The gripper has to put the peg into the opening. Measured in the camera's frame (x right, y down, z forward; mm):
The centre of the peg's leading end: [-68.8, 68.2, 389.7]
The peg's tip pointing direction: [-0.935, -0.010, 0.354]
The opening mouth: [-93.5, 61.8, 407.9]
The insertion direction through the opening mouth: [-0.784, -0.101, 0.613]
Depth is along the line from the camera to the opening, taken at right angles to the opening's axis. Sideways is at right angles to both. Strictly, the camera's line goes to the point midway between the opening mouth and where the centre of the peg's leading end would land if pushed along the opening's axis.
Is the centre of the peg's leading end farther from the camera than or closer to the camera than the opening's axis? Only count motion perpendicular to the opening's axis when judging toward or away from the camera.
farther
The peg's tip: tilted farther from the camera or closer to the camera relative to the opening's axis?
closer
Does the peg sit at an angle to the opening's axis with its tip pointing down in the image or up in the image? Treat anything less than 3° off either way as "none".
down
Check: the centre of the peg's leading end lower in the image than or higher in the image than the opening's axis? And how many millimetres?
lower, 2.7 mm
